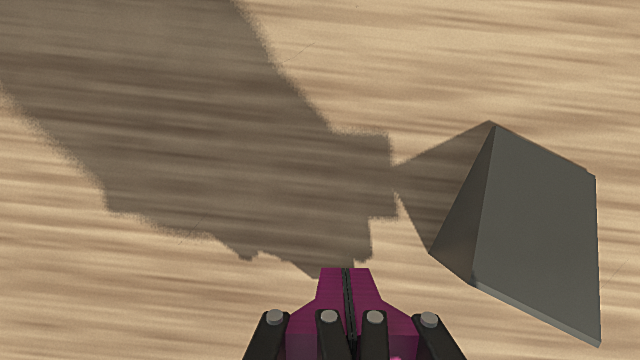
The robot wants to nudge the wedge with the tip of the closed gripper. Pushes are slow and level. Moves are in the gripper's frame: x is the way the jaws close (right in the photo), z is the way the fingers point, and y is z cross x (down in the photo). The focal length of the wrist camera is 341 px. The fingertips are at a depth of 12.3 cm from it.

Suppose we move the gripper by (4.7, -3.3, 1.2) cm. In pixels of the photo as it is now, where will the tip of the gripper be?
(479, 188)

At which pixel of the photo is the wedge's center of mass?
(517, 238)

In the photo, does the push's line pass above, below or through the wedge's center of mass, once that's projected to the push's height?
Above it

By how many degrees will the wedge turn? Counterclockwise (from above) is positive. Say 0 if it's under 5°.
-48
